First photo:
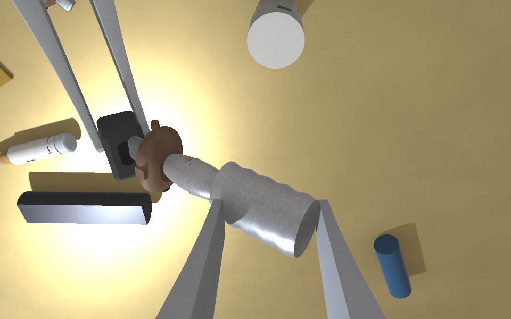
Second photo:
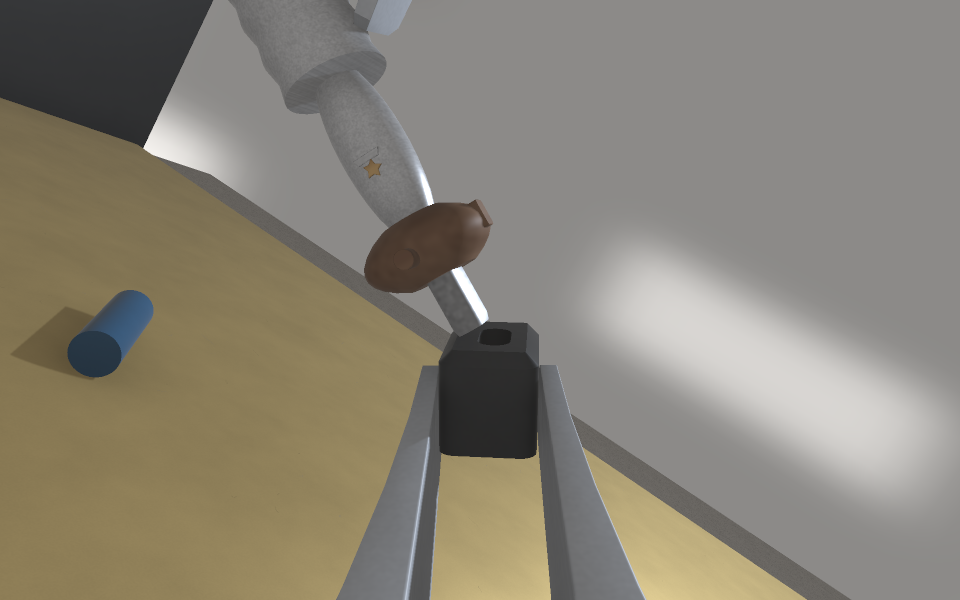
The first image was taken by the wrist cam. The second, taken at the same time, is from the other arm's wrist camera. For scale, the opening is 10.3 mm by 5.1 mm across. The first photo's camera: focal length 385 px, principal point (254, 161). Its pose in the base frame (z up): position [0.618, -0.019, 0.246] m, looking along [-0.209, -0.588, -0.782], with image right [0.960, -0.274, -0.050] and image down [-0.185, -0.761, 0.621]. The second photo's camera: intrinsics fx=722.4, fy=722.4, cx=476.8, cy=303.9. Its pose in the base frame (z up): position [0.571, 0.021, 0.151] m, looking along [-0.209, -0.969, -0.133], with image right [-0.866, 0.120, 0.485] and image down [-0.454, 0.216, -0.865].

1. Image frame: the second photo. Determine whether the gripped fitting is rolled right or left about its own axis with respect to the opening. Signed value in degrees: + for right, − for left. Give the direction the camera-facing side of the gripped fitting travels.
-6
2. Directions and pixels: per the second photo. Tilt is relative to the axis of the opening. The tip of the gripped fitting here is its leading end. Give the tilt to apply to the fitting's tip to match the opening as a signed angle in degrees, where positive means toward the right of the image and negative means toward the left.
-30°
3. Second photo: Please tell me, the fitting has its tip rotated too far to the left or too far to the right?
Too far to the right.
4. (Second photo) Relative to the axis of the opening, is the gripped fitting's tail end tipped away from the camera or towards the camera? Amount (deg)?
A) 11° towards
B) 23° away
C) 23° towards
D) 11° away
D
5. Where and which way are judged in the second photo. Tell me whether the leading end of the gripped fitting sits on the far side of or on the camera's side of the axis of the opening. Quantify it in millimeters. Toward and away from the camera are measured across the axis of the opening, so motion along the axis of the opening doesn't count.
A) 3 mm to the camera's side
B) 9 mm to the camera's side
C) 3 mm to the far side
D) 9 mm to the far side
A
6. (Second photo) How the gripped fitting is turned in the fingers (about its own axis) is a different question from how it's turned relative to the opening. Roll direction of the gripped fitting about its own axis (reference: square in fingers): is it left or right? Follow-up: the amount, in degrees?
left, 8°
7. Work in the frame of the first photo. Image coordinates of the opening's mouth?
(126, 153)
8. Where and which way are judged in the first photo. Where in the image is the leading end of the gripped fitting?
(133, 146)
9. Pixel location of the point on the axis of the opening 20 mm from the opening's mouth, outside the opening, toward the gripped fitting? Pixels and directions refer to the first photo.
(135, 180)
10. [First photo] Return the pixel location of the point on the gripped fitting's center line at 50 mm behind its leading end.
(243, 199)
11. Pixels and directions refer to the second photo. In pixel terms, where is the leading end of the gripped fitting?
(474, 327)
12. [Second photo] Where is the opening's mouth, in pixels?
(495, 336)
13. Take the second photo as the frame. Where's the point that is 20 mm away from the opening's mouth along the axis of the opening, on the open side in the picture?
(496, 210)
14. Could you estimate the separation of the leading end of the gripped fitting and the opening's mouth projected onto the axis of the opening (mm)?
2 mm
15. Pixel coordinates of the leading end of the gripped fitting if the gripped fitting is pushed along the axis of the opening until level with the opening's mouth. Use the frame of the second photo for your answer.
(474, 341)
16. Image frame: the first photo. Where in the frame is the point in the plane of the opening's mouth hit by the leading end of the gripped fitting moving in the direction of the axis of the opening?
(132, 144)
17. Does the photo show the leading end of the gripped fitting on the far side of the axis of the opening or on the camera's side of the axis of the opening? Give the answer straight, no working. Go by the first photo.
camera's side
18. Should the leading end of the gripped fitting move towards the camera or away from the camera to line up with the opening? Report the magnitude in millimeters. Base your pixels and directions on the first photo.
away, 3 mm
